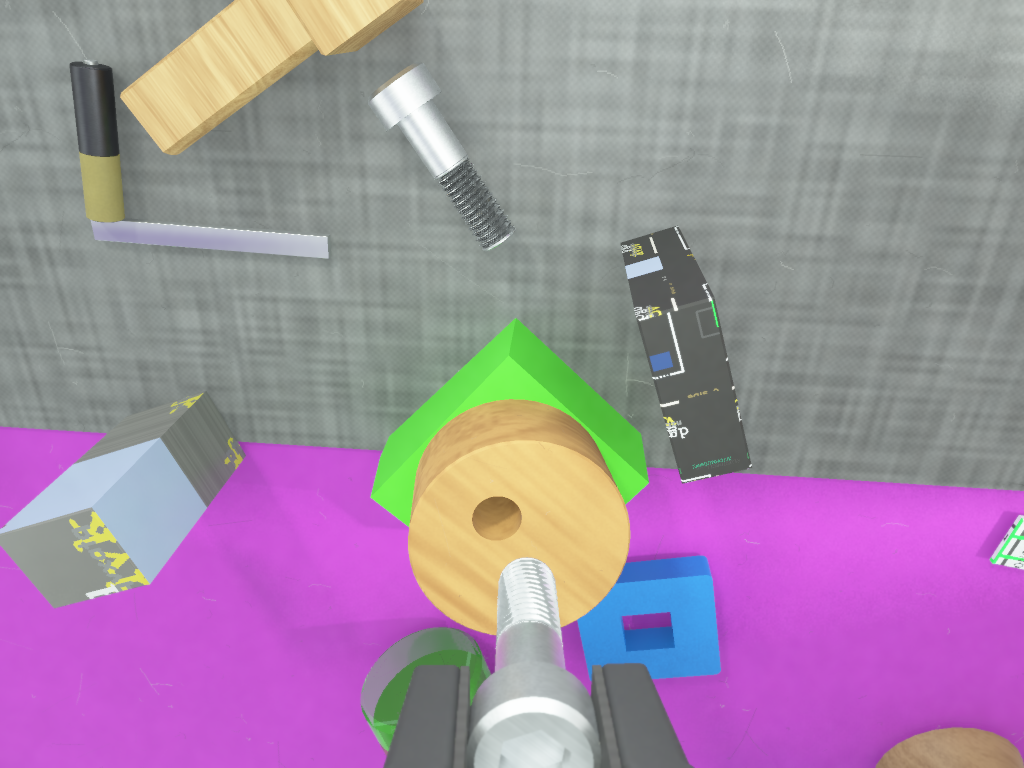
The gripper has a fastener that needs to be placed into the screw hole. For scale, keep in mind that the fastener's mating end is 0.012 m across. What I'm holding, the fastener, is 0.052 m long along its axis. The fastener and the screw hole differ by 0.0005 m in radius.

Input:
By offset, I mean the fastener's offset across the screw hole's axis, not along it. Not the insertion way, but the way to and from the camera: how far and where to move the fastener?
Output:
5.5 mm farther from the camera

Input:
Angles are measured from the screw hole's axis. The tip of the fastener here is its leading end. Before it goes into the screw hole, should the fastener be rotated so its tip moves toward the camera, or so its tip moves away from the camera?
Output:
It should be rotated so its tip moves toward the camera.

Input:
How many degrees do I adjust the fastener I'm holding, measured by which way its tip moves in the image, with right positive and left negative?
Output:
-4°

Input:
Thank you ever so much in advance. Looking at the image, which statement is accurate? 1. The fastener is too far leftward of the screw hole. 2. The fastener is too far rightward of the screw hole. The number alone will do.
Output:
2

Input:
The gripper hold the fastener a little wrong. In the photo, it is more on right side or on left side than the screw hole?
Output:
Right side
